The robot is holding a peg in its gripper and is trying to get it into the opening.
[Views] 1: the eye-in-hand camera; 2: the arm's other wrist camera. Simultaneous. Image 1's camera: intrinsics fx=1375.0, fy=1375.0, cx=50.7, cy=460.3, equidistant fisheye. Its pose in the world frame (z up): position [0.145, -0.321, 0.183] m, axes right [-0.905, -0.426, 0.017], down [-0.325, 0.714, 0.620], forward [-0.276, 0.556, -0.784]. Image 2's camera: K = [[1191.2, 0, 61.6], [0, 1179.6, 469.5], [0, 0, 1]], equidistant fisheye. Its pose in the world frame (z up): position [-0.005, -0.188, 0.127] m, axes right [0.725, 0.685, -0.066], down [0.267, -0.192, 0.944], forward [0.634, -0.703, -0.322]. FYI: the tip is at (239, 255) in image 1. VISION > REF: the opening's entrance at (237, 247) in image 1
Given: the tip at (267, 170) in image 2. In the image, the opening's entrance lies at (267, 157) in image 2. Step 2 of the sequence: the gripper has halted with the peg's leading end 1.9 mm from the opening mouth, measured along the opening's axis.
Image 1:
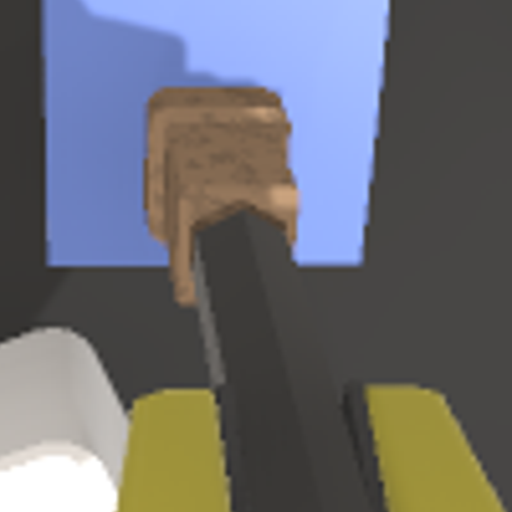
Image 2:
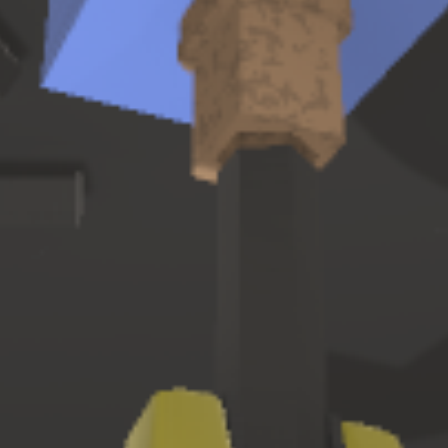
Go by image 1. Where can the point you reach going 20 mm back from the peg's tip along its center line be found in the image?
(263, 353)
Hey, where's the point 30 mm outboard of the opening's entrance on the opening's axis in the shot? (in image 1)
(276, 398)
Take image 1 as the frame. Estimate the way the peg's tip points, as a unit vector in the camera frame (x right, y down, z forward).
[-0.01, -0.62, 0.78]
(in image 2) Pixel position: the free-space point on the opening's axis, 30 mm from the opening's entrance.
(269, 384)
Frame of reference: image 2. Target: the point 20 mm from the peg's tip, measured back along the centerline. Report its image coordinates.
(270, 318)
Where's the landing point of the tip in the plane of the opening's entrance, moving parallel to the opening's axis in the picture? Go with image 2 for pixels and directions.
(267, 157)
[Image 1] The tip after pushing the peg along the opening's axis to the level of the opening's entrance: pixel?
(237, 247)
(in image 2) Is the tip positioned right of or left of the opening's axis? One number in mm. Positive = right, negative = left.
0.0
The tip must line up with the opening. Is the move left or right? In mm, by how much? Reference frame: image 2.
0.0 mm
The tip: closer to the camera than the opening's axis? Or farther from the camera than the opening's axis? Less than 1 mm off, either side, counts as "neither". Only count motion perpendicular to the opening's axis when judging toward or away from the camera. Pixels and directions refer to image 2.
neither
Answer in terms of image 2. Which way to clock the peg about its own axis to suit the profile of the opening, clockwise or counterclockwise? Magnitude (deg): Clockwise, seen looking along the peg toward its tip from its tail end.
0°
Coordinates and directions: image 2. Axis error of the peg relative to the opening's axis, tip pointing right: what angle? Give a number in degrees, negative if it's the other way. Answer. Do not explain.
0
